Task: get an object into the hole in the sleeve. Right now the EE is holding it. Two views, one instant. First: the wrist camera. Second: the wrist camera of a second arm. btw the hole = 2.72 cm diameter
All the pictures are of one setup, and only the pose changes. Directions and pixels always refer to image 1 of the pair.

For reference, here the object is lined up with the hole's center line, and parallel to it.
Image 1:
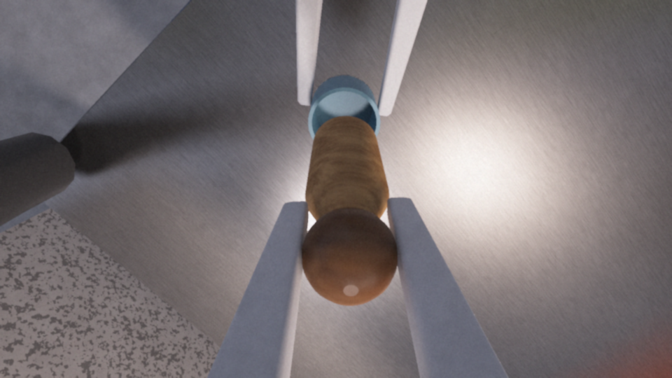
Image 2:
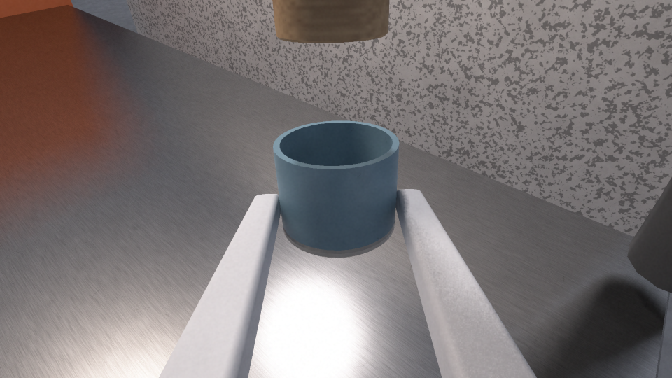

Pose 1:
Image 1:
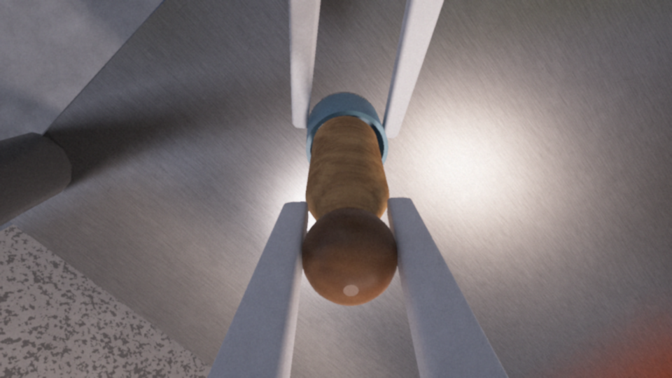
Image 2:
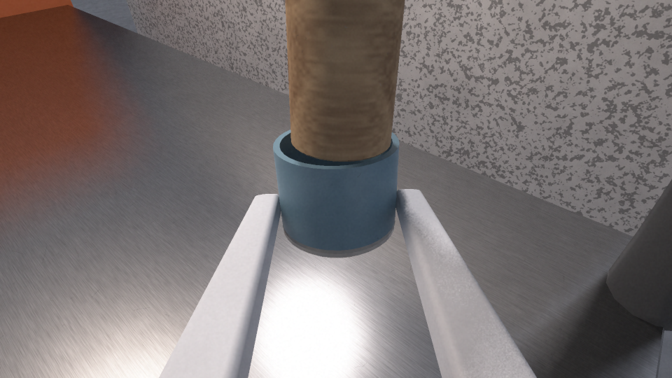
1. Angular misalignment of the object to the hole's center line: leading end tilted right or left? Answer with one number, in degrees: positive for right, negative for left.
3
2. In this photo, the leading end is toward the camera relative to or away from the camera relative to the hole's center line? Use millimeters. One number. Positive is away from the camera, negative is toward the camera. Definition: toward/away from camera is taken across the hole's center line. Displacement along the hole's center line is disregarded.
-2.1
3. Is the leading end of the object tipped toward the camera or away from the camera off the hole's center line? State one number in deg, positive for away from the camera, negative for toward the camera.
1
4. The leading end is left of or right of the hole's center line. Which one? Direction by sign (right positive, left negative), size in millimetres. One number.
-0.6

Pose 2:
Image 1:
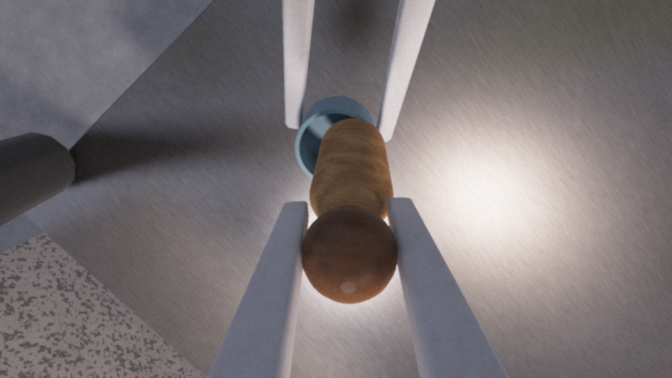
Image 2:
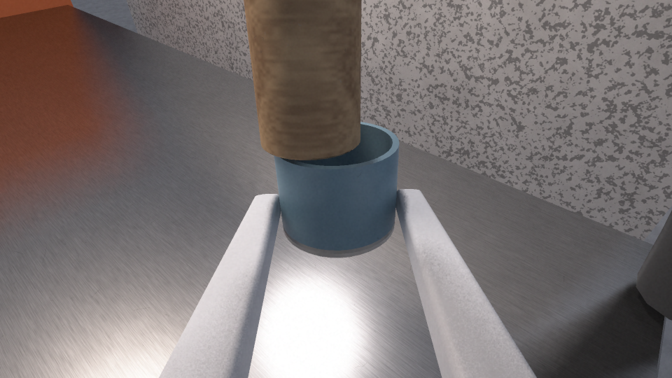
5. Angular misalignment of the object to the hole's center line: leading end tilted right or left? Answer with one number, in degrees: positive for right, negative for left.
1
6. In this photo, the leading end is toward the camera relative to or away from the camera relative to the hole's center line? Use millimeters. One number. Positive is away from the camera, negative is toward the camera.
-0.8
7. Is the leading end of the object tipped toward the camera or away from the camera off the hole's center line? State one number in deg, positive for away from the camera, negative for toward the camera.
-2
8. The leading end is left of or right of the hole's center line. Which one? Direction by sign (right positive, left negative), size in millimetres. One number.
6.0
